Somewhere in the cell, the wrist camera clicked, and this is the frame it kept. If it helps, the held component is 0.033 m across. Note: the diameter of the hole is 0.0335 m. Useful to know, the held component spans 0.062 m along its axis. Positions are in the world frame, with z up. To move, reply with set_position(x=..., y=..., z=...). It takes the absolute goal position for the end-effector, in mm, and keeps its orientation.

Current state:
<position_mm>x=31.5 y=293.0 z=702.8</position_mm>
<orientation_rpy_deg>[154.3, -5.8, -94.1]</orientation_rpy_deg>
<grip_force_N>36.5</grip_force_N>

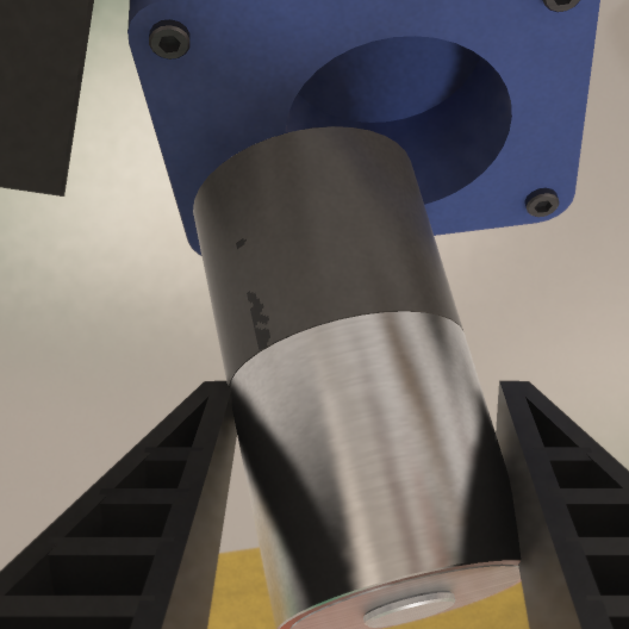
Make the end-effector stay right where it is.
set_position(x=31.5, y=293.0, z=702.8)
